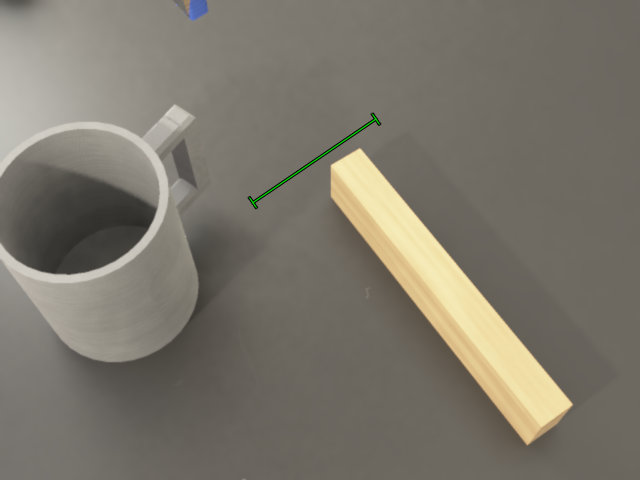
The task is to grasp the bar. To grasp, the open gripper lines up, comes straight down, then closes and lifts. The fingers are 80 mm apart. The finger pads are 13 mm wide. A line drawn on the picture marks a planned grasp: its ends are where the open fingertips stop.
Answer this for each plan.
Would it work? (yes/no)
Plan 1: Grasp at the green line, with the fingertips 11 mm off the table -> no
